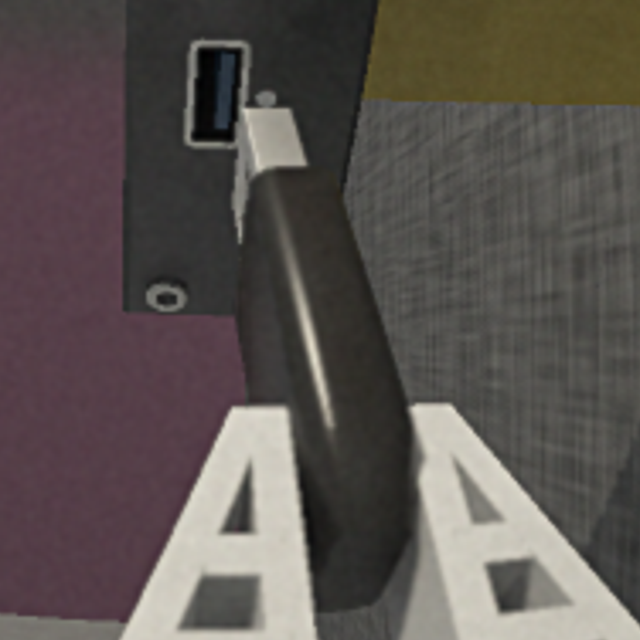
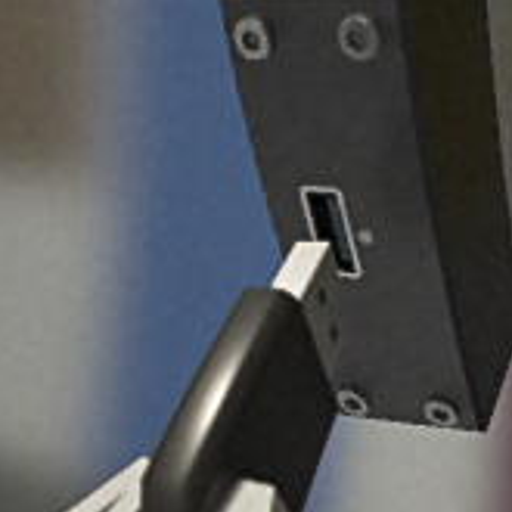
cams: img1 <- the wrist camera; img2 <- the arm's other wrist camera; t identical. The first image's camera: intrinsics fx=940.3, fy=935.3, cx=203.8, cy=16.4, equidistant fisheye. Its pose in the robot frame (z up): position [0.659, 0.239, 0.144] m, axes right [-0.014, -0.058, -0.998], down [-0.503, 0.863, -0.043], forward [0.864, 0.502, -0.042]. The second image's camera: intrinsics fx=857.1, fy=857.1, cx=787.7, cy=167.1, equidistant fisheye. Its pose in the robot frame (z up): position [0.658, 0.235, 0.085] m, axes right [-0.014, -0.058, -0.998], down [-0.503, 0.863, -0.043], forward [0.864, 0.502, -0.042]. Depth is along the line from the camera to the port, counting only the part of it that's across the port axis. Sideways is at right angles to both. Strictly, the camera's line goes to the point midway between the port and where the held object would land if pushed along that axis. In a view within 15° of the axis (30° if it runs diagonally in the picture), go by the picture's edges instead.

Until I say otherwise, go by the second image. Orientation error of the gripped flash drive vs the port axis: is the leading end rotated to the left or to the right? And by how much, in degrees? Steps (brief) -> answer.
Leading end at (325, 283)
30 mm back along its center line: (234, 482)
If it were straight, that would be at (210, 477)
The difference has a component of 22.9 px to the right
At about 10.68 px/mm, that's 22.9 / 10.68 = 2.1 mm
Its tail end leans asin(2.1 / 30) = 4° that way, so its leading end points to the left
=> 4° left
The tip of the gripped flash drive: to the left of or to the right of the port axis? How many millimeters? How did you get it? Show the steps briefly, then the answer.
Leading end at (325, 283), port at (330, 233)
Gap along the axis ≈ 10.0 mm
Pushed straight in, it lands at (357, 234)
Its miss has a component of 22.9 px to the right
Scale that way ≈ 7.8 px/mm
Offset = 22.9 / 7.8 = 2.9 mm
=> 2.9 mm right
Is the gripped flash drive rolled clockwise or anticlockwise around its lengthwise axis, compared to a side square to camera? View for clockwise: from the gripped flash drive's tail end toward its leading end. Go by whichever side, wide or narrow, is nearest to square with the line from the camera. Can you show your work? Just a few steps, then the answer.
Across its leading end, its midline runs from (309, 282) to (342, 283)
Square to the camera, that would run from (309, 273) to (342, 292)
So it's rolled about 36° anticlockwise
=> Anticlockwise
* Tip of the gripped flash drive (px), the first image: (260, 156)
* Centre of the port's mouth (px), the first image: (216, 95)
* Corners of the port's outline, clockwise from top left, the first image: (196, 45), (244, 47), (235, 143), (190, 141)
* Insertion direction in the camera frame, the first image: [-0.01, -0.50, 0.86]
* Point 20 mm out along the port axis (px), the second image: (261, 335)
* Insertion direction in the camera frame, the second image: [-0.01, -0.50, 0.86]
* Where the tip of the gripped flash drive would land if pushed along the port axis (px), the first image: (254, 96)
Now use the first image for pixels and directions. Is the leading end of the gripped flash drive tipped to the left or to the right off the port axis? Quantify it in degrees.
5° left
